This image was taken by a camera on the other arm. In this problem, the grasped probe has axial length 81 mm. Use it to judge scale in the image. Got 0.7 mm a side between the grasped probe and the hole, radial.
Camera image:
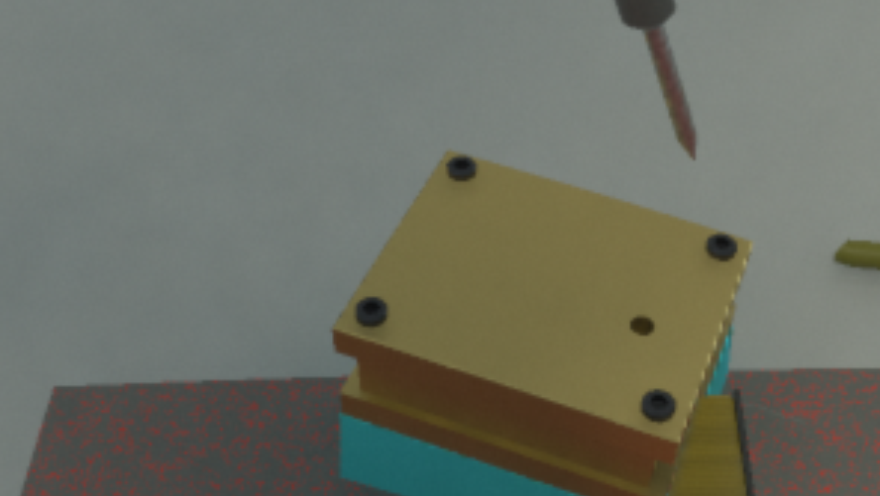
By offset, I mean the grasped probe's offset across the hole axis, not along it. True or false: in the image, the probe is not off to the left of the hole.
True
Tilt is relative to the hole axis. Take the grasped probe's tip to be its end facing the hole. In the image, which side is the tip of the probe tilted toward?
Right
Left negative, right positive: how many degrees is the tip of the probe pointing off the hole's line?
20°
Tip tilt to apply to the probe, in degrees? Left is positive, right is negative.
+20°
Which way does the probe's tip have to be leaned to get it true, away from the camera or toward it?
Toward
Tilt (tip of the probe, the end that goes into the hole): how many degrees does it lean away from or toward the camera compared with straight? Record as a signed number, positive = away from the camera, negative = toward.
5°
